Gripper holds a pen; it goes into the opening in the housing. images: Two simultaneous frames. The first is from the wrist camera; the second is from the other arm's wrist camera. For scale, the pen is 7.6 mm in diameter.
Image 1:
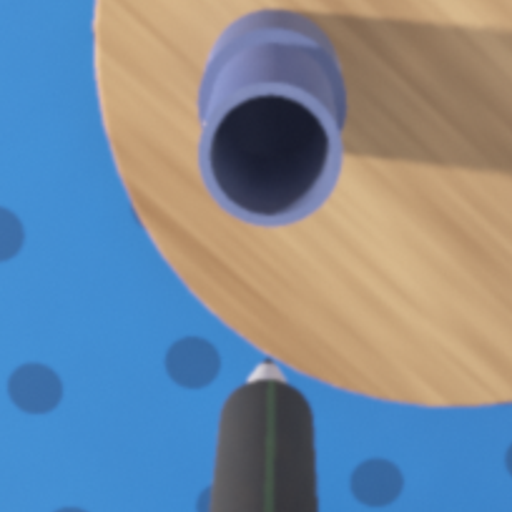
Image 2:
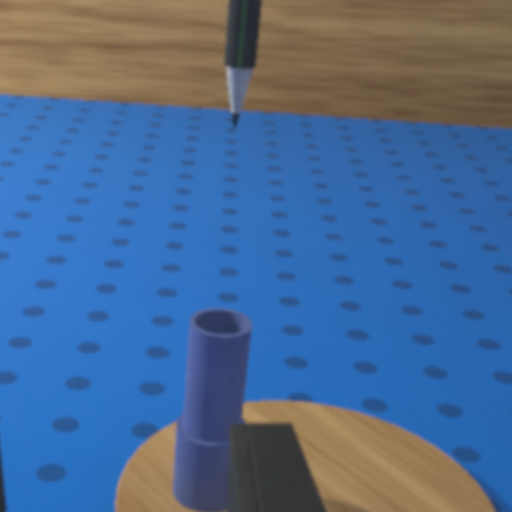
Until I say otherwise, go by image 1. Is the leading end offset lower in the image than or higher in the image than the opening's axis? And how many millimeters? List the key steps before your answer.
Leading end at (268,361), opening at (270,156)
Gap along the axis ≈ 56.7 mm
Pushed straight in, it lands at (272,208)
Its miss has a component of 52.1 px down in the image
Scale that way ≈ 7.99 px/mm
Offset = 52.1 / 7.99 = 6.5 mm
Final answer: lower, 6.5 mm
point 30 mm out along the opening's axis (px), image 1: (268,215)
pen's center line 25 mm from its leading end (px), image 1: (265,478)
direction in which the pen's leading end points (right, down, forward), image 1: [0.00, -0.39, 0.92]
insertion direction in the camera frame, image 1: [0.00, -0.39, 0.92]
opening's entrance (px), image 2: (220,322)
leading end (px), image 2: (234,127)
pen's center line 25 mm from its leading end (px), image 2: (243,16)
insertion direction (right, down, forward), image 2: [-0.05, 0.84, 0.54]
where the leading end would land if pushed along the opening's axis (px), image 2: (217,332)
